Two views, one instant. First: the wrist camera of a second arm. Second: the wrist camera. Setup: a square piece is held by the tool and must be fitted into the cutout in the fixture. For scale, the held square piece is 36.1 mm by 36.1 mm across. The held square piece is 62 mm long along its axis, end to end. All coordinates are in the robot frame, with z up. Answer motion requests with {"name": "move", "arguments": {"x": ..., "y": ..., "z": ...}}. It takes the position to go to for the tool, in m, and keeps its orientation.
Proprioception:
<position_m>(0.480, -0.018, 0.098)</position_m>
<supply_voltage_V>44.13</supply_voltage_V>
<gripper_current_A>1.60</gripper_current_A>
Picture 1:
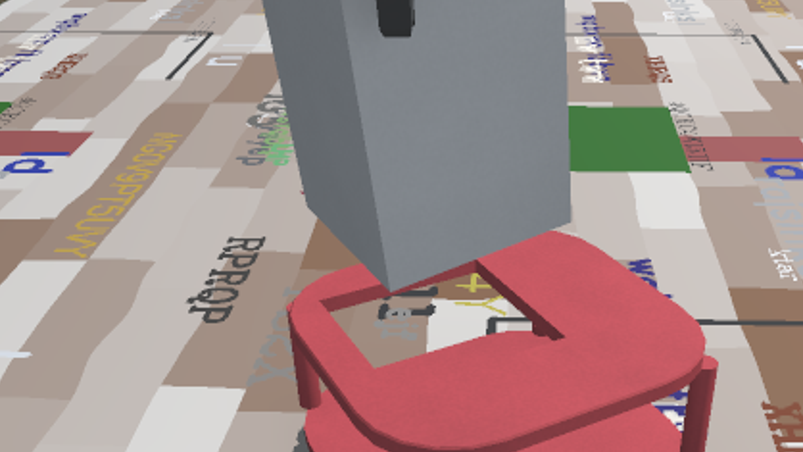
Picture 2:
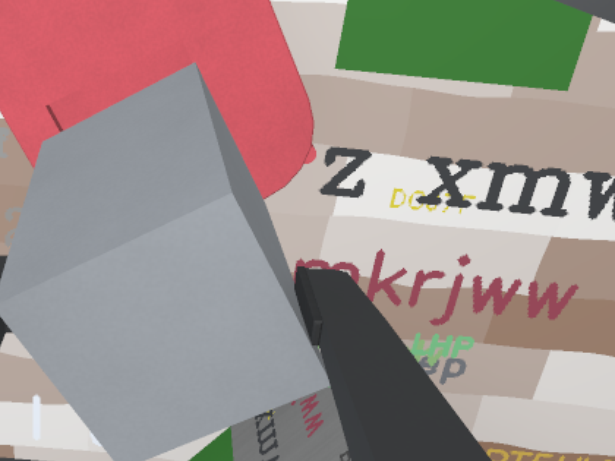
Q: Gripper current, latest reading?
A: 1.60 A
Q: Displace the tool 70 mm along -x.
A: {"name": "move", "arguments": {"x": 0.410, "y": -0.018, "z": 0.098}}
